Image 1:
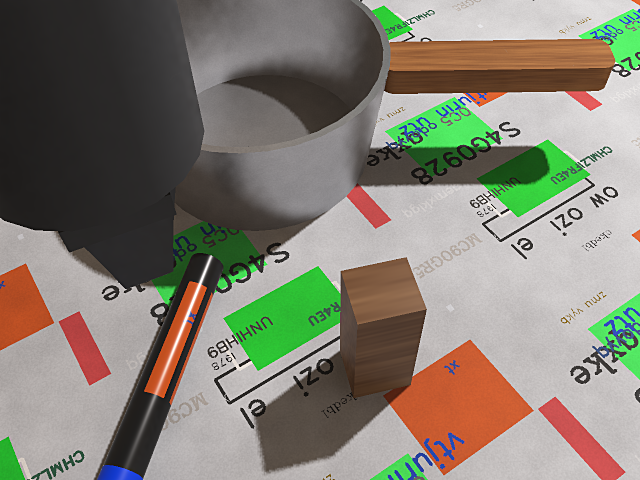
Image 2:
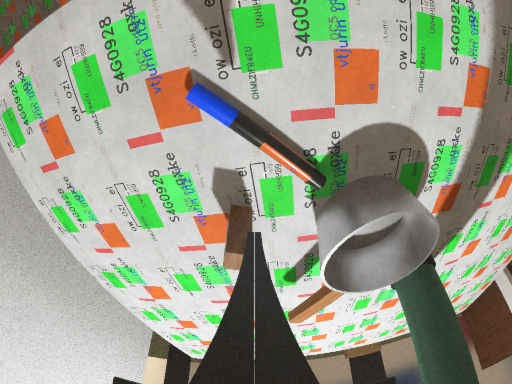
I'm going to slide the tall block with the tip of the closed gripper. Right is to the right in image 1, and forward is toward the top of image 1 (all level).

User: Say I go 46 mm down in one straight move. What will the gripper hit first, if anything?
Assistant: Nothing
